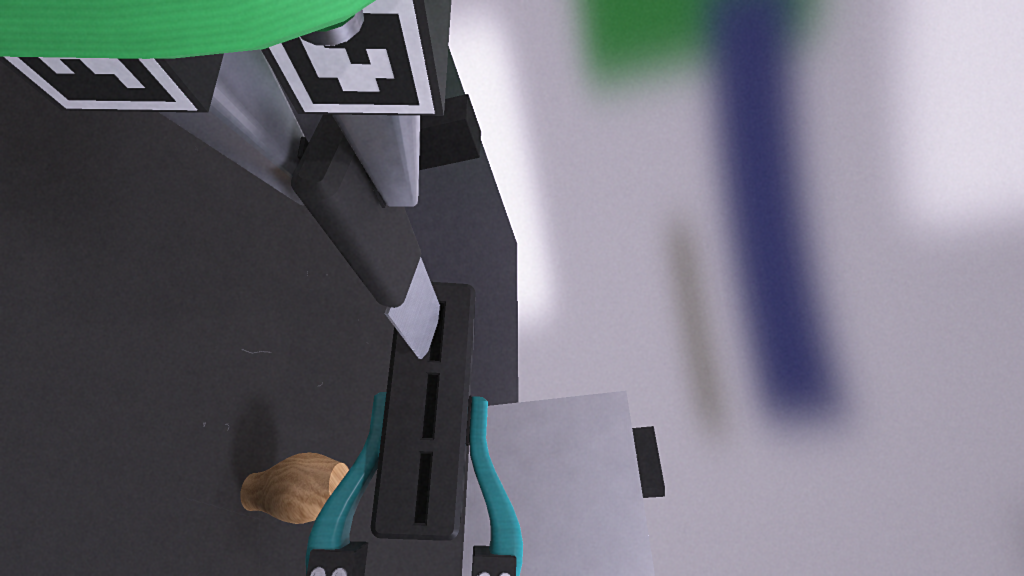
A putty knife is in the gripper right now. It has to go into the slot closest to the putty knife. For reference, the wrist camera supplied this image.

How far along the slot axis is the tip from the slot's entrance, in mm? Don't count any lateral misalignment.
Hard to tell from nearly end-on: roughly 4 to 27 mm. A look from the side would settle it.
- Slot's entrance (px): (436, 330)
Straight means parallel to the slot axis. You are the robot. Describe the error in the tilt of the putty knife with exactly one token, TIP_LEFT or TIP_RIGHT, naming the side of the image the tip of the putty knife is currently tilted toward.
TIP_RIGHT
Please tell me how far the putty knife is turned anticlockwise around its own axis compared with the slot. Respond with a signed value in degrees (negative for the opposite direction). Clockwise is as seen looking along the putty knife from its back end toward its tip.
-12.9
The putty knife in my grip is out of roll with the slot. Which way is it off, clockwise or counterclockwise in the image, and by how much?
Clockwise, by 12.9°.
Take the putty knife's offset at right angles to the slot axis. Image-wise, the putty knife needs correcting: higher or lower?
Higher
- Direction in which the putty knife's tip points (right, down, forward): [-0.01, 0.34, 0.94]
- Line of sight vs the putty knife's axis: 16.8°
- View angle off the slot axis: 13.4°
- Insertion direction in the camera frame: [-0.08, 0.30, 0.95]
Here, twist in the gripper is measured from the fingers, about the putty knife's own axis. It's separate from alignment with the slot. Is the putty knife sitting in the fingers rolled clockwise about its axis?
Yes
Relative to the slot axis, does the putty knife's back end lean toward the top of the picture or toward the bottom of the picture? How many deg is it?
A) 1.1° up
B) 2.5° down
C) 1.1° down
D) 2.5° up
D
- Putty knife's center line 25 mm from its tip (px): (422, 318)
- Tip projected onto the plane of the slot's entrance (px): (434, 342)
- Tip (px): (432, 336)
